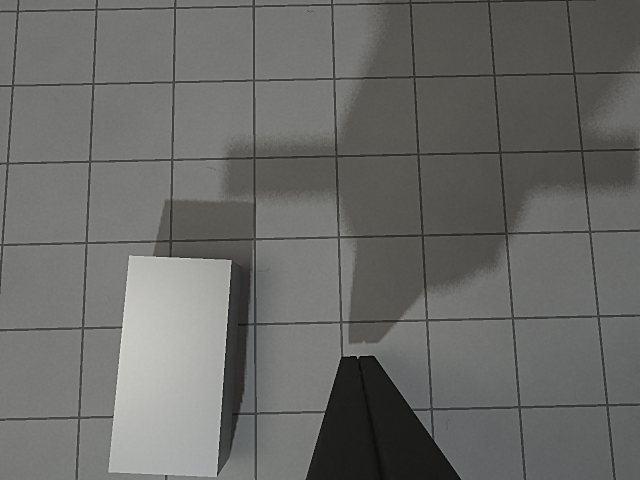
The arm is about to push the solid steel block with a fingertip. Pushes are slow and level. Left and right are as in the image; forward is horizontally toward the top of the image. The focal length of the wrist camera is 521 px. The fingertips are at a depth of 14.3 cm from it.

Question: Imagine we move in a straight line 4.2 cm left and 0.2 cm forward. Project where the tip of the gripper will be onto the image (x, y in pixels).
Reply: [203, 362]

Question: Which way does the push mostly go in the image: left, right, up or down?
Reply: left

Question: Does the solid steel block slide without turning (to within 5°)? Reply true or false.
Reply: true

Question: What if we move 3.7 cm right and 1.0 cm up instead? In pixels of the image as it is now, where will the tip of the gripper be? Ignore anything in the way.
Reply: [505, 372]

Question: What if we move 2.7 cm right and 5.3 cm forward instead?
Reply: [449, 179]
